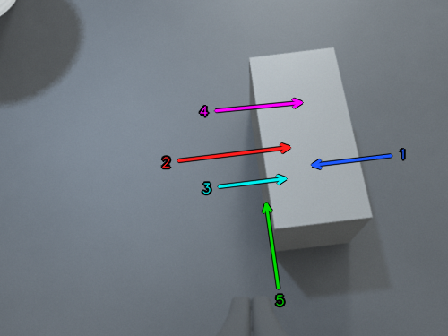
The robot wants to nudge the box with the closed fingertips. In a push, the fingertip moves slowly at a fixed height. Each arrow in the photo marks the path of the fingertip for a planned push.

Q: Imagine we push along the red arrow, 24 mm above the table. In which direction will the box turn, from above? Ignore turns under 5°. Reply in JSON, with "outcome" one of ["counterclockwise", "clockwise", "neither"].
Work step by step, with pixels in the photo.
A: The push goes from [178, 160] to [288, 147].
In the photo, it goes mostly right.
The center of mass is at [300, 153]. Projected to the push's height, it's at [302, 146].
The push's line passes through the center of mass.
Pushing right, through the center of mass, slides it with almost no turn.
Answer: {"outcome": "neither"}
